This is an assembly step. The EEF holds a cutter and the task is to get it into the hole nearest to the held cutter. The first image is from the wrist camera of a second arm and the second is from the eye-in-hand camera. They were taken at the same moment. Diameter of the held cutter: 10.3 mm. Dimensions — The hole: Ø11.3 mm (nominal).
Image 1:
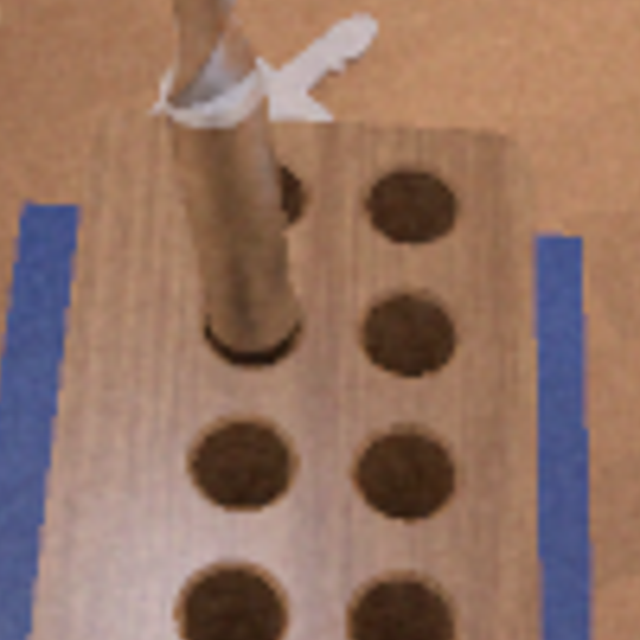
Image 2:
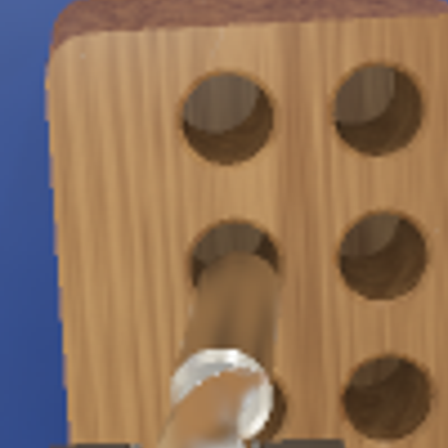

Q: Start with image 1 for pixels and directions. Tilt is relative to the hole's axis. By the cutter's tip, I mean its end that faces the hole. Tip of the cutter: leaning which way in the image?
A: Right

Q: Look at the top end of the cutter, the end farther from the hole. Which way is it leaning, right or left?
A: Left

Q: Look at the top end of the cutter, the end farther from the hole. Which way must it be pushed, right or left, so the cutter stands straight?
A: Right

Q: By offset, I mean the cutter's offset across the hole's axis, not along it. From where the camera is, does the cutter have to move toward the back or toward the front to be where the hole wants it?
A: back
